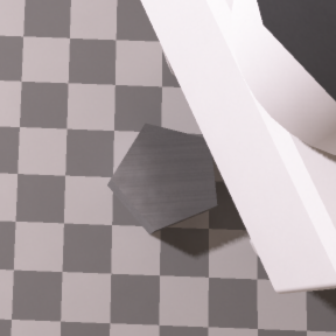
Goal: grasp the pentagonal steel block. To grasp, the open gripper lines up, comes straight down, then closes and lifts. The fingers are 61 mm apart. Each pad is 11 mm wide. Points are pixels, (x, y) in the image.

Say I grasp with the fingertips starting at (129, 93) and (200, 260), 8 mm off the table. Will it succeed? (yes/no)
yes
